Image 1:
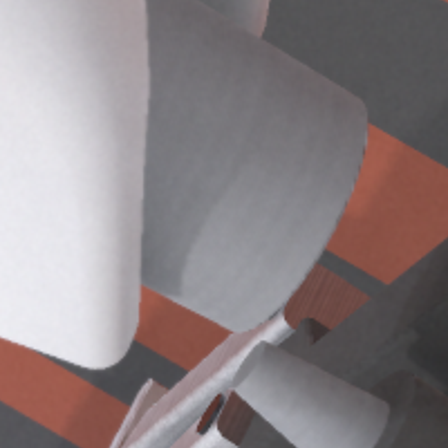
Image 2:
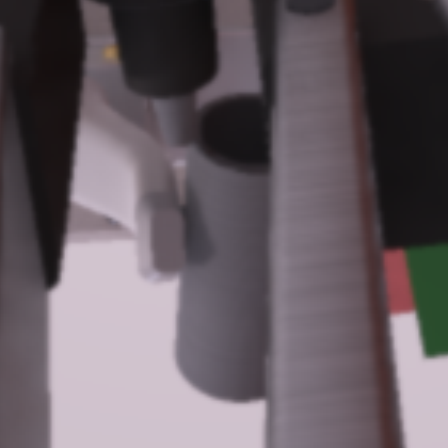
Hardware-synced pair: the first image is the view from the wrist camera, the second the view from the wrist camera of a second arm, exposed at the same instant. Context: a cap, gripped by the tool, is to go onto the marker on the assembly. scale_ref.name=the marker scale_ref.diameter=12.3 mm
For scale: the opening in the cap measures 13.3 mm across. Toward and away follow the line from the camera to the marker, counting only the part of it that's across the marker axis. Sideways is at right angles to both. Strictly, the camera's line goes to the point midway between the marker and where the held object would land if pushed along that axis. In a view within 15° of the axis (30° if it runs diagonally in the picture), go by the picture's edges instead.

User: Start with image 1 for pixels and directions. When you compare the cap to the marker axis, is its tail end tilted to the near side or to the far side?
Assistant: Near side
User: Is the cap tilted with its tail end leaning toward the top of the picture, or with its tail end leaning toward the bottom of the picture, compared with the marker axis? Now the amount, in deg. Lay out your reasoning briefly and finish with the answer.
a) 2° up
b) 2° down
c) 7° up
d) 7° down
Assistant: Leading end at (294, 218)
10 mm back along its center line: (158, 143)
If it were straight, that would be at (166, 124)
The difference has a component of 20.6 px toward the bottom of the picture
At about 17.09 px/mm, that's 20.6 / 17.09 = 1.2 mm
Its tail end leans asin(1.2 / 10) = 7° that way, so its leading end points toward the top of the picture
=> d
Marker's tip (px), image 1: (248, 364)
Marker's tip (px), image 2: (180, 138)
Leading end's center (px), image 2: (254, 130)
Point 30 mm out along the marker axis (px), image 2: (209, 341)
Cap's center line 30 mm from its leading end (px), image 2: (239, 327)
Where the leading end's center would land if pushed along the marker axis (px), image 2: (252, 112)
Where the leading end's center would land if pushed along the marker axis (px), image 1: (325, 241)
